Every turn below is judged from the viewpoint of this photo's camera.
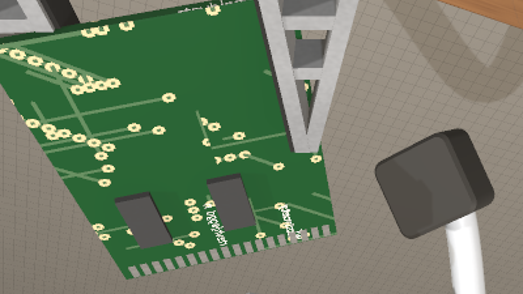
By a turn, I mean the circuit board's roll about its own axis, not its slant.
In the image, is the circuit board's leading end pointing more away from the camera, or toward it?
Away
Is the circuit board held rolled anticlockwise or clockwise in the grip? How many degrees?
Anticlockwise, 14°
